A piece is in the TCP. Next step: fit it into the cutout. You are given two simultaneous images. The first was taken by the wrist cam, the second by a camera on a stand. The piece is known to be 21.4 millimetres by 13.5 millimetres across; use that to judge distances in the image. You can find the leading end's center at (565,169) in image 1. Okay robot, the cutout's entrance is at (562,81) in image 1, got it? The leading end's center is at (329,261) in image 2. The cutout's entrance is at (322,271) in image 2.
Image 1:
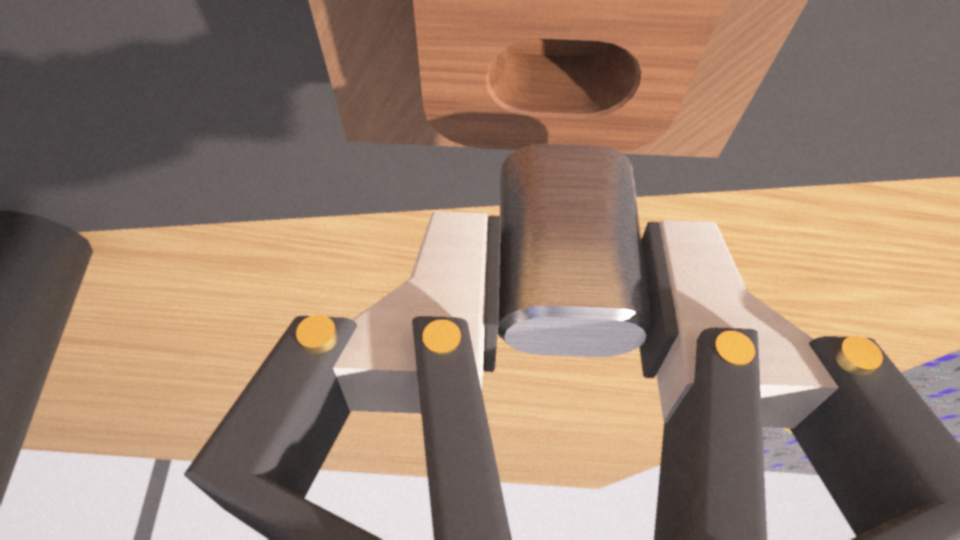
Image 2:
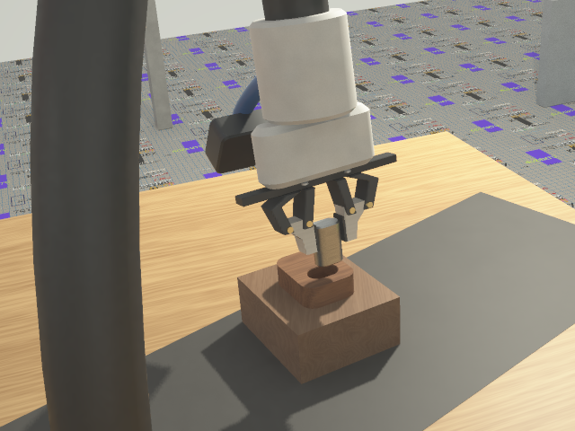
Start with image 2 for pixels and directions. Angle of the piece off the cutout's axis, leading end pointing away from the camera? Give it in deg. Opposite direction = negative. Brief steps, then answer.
If it were straight, the piece would be seen about 60° from end-on
It's seen about 65° from end-on
Its rear end leans 65 - 60 = 5° away from the camera, so its leading end points toward the camera
Final answer: -5

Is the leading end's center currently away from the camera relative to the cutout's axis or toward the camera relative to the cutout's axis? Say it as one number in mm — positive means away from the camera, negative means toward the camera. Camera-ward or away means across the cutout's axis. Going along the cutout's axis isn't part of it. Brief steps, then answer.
Image 2: leading end at (329,261), cutout at (322,271)
Image 1: leading end at (565,169), cutout at (562,81)
Let g be the gap along the axis, d the offset away from image 2's camera, and s the offset to the right in image 2
s ≈ 5.2 mm
In image 2 it looks 6.5 mm out along the axis: 0.86 g + 0.5 d = 6.5
In image 1 it looks 13.8 mm out along the axis: 0.71 g - 0.55 d + 0.44 s = 13.8
Solving: g = 11.3 mm, d = -6.4 mm
Final answer: -6.4

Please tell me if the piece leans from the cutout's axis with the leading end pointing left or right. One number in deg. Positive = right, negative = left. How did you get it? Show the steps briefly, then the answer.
Leading end at (329,261)
30 mm back along its center line: (325,223)
If it were straight, that would be at (327,224)
The difference has a component of 1.9 px left
At about 1.42 px/mm, that's 1.9 / 1.42 = 1.3 mm
Its rear end leans asin(1.3 / 30) = 2° that way, so its leading end points right
Final answer: 2

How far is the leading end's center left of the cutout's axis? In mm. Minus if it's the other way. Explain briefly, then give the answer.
Leading end at (329,261), cutout at (322,271)
Gap along the axis ≈ 11.2 mm
Pushed straight in, it lands at (329,275)
Its miss has a component of 7.2 px right
Scale that way ≈ 1.38 px/mm
Offset = 7.2 / 1.38 = 5.2 mm
Final answer: -5.2

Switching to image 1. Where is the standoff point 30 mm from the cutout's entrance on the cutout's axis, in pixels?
(567,243)

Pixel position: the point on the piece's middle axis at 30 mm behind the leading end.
(574,332)

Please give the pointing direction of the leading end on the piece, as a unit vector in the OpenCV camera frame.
[0.03, -0.84, 0.54]

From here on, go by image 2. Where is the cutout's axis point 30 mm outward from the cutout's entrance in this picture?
(320,234)

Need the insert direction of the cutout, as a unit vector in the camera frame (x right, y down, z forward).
[0.07, 0.90, 0.44]

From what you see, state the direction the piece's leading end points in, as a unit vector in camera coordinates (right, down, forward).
[0.11, 0.93, 0.36]

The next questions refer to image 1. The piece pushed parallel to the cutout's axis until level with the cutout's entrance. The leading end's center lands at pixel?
(563,116)
